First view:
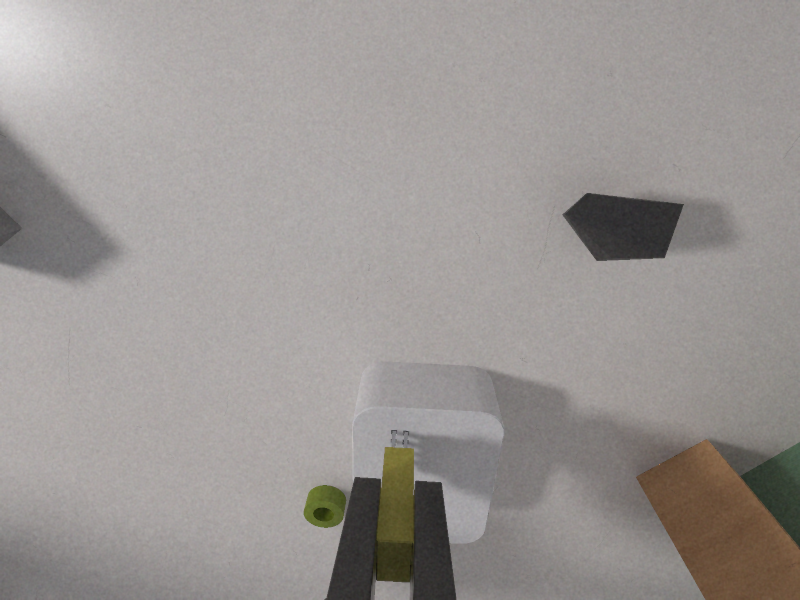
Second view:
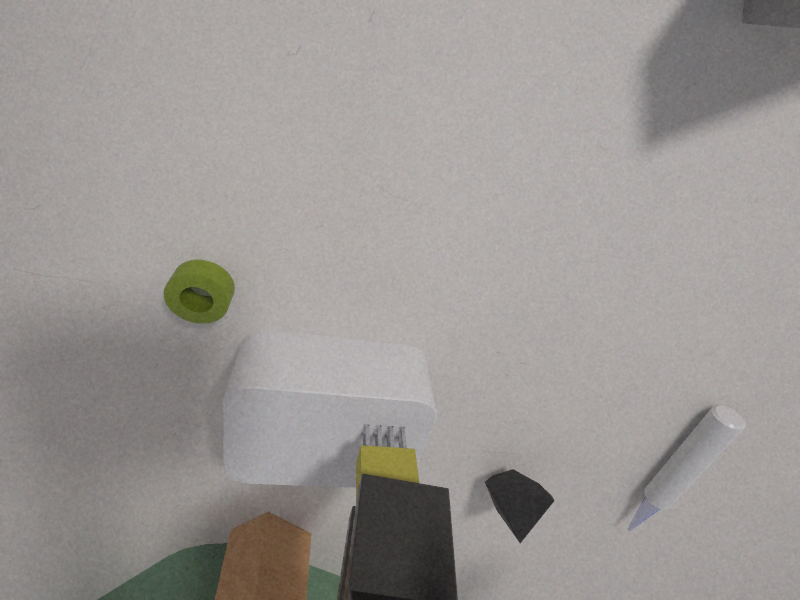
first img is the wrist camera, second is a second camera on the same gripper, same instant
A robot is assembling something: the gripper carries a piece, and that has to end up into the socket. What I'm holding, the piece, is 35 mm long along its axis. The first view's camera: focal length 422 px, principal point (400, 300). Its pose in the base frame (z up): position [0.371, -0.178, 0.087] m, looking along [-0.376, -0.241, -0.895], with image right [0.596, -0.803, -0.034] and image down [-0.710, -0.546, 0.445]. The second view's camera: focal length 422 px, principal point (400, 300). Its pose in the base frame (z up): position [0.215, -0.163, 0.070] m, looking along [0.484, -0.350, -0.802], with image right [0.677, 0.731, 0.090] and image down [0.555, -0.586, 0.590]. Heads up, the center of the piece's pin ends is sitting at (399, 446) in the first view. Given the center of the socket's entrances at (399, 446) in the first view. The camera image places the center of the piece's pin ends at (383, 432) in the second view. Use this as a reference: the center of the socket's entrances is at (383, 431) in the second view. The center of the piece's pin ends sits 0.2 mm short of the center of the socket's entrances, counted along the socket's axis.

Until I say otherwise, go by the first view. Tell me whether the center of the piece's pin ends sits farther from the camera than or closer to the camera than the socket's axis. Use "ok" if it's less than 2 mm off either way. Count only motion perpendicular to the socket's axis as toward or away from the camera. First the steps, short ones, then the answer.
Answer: The first view: tip at (399, 446), socket at (399, 446)
The second view: tip at (383, 432), socket at (383, 431)
Let g be the gap along the axis, d the offset away from the first view's camera, and s the offset to the right in the first view
s ≈ 0.0 mm
In the first view it looks 0.0 mm out along the axis: 0.71 g + 0.7 d = 0.0
In the second view it looks 0.2 mm across the axis (right is positive): -0.97 d - 0.24 s = 0.2
Solving: g = 0.2 mm, d = -0.2 mm
=> ok
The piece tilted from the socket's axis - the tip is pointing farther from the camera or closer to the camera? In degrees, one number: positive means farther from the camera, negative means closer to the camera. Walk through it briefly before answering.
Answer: If it were straight, the piece would be seen about 46° from end-on
It's seen about 46° from end-on
Its back end leans 46 - 46 = 0°
=> 0
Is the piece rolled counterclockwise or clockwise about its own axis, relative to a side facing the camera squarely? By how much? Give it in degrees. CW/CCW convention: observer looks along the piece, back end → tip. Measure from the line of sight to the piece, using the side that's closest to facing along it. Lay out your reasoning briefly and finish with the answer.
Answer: Across its tip, its midline runs from (391, 445) to (407, 446)
Square to the camera, that would run from (391, 445) to (407, 446)
So it's rolled about 0°
=> 0°
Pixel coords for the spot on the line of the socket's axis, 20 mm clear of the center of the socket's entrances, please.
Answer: (396, 504)
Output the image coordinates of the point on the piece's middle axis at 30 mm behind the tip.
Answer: (394, 542)
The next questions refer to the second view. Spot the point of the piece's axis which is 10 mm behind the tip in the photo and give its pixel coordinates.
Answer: (385, 462)
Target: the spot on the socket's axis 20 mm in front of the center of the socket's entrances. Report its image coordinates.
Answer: (387, 497)
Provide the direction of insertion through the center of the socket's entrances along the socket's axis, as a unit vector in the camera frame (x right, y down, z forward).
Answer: [-0.09, -0.59, 0.80]
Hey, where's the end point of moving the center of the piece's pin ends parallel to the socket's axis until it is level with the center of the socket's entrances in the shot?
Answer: (383, 431)
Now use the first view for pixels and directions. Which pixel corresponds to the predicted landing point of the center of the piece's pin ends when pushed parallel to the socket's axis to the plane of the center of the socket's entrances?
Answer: (399, 445)
